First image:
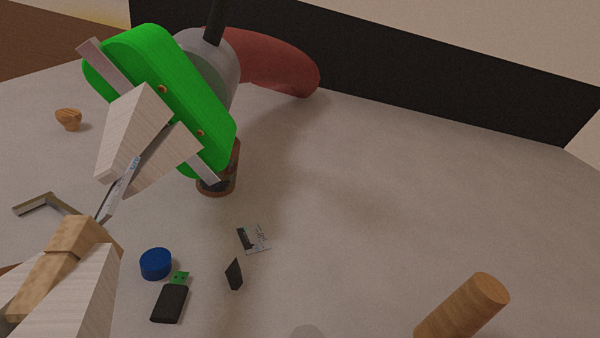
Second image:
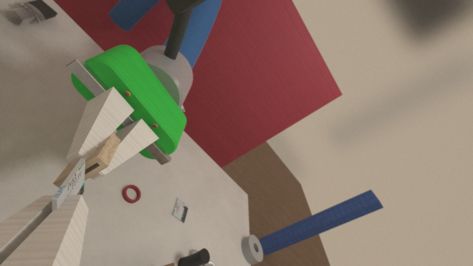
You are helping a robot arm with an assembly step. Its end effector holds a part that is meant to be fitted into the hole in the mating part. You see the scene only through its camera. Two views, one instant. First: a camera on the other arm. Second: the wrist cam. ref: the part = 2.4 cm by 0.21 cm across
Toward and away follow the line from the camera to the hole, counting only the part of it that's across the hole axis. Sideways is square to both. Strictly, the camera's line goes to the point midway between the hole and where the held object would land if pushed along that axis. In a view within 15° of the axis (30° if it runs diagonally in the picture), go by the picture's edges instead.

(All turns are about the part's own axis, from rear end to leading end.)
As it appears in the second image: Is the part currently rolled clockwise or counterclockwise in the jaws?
Clockwise

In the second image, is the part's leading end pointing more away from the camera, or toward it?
Away

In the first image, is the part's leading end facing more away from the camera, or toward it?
Toward
